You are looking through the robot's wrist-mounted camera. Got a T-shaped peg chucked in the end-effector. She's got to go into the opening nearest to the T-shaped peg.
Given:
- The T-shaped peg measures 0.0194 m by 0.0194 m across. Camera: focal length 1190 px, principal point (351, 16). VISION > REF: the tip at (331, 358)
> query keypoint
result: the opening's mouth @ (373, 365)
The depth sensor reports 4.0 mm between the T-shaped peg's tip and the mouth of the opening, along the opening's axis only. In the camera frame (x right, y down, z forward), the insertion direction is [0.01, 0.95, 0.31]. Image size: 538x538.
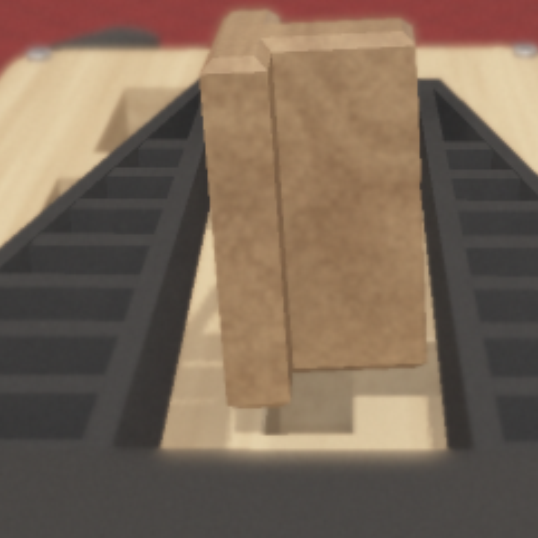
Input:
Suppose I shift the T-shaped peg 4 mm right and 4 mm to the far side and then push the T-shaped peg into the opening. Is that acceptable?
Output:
No. Swing the T-shaped peg's top 2° right and 4° to the near side, pivoting on its tip. Then make that move, and guide it straight in.

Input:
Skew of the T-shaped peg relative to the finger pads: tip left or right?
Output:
right

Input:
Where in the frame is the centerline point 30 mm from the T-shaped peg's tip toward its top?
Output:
(315, 78)

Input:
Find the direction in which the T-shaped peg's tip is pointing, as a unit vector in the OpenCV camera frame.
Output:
[0.05, 0.97, 0.25]

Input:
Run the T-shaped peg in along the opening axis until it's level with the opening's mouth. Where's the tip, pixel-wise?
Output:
(331, 391)
